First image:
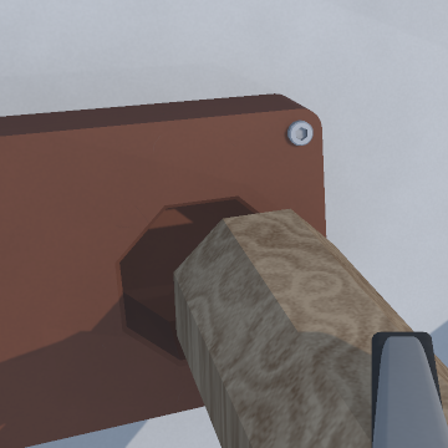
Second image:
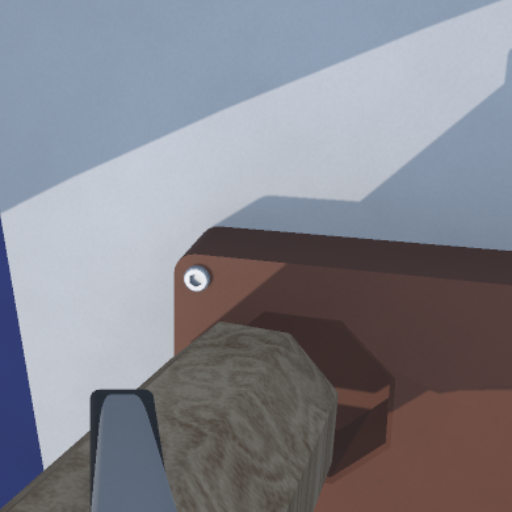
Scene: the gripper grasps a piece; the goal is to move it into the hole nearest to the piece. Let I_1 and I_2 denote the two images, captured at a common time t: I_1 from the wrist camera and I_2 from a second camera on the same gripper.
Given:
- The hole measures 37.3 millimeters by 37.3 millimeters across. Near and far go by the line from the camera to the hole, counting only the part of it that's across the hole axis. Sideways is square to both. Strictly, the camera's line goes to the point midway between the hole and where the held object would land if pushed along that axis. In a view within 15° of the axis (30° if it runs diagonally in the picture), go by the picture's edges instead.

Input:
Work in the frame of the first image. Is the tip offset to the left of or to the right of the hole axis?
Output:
Right
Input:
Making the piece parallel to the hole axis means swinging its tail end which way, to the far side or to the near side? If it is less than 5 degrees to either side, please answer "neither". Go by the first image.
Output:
Near side
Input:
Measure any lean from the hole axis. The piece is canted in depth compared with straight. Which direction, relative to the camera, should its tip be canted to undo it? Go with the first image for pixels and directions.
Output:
Away from the camera
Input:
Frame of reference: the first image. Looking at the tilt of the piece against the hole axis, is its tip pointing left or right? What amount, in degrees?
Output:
Left, 1 degree
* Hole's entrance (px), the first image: [208, 282]
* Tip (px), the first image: [257, 288]
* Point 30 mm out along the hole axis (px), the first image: [235, 340]
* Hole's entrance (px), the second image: [298, 398]
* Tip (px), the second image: [248, 408]
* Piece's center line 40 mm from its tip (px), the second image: [189, 491]
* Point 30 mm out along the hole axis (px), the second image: [276, 472]
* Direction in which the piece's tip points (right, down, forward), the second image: [0.43, -0.12, 0.89]
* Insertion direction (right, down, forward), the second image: [0.37, -0.23, 0.90]
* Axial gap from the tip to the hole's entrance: 8.1 mm
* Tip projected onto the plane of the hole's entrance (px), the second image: [254, 391]
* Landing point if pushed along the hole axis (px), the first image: [249, 275]
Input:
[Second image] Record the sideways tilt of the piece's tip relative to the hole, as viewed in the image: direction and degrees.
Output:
Right, 5°
